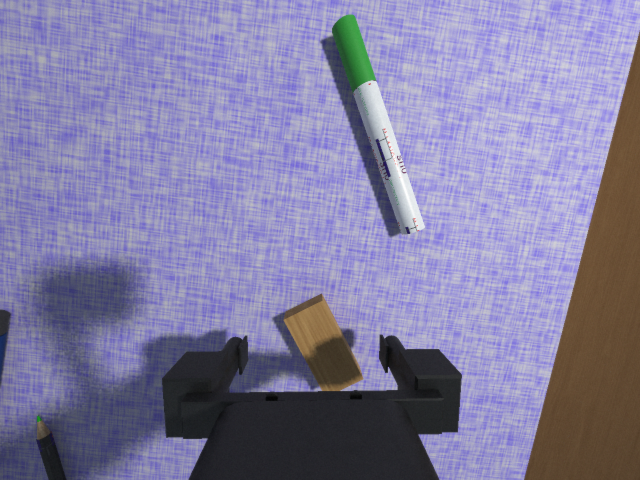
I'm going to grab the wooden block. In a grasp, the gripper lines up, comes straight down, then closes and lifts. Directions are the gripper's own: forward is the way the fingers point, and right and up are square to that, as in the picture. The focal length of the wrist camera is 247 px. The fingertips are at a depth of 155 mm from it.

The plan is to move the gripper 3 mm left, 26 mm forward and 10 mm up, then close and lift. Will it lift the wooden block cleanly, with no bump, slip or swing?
Yes.
